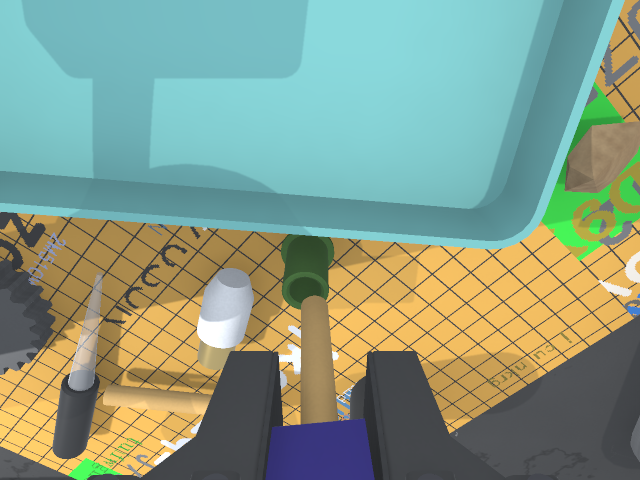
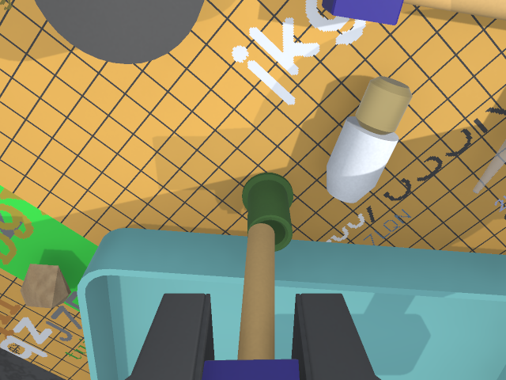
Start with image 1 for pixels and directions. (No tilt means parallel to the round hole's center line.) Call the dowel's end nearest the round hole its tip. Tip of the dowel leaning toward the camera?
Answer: No
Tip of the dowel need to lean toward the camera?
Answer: Yes
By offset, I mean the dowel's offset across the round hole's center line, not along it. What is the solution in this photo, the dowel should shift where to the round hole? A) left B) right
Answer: A
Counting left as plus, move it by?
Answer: 2.7 mm
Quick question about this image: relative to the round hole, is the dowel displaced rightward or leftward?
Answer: It's displaced rightward.
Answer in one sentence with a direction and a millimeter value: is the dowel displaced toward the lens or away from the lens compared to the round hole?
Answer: It is displaced 2.5 mm away from the lens.
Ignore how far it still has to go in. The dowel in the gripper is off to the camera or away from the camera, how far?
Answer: Away from the camera, 2.5 mm.
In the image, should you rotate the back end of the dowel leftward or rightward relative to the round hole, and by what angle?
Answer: Leftward, 2°
